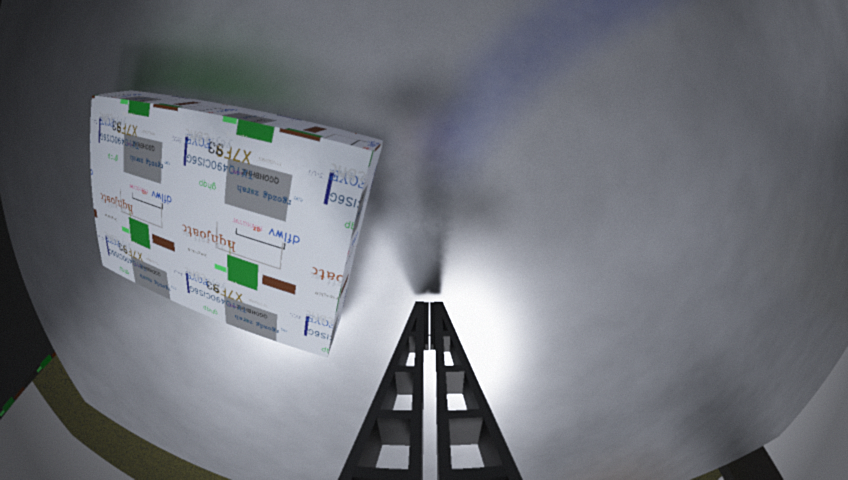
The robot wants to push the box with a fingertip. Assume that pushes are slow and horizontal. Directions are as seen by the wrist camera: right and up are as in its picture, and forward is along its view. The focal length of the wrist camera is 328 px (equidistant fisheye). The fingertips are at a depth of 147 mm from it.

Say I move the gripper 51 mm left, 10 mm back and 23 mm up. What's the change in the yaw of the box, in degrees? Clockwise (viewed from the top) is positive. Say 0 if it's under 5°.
0
